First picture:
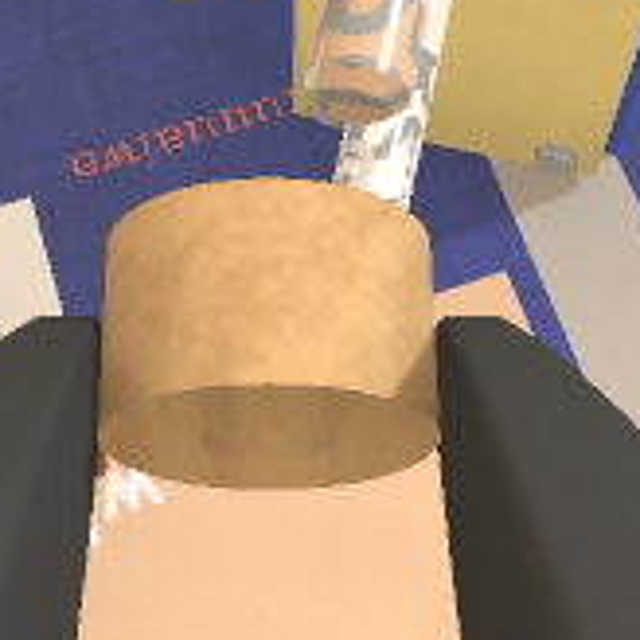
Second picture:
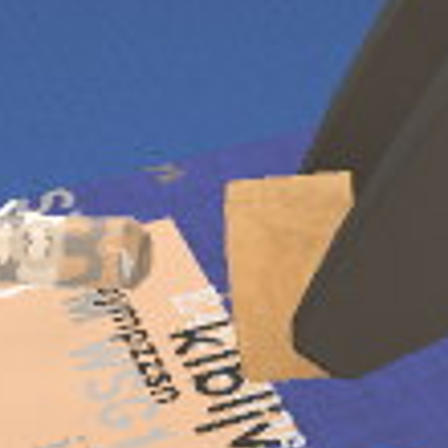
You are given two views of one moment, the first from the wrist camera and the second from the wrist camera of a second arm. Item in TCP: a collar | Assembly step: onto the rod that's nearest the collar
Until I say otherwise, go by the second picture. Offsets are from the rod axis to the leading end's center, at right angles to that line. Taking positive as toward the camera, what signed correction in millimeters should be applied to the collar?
-2.2 mm

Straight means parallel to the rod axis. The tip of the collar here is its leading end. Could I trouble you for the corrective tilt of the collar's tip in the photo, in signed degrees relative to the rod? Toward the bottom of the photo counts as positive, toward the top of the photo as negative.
-7°

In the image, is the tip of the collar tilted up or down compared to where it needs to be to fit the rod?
down

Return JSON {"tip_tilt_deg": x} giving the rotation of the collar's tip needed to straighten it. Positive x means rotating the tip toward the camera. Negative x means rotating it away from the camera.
{"tip_tilt_deg": -11}

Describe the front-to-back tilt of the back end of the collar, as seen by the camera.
Leaning away from the camera

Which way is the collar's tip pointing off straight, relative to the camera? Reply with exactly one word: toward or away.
toward

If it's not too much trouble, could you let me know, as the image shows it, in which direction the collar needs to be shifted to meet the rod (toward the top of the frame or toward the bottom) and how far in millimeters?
Toward the top of the frame, 2.2 mm

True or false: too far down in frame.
True
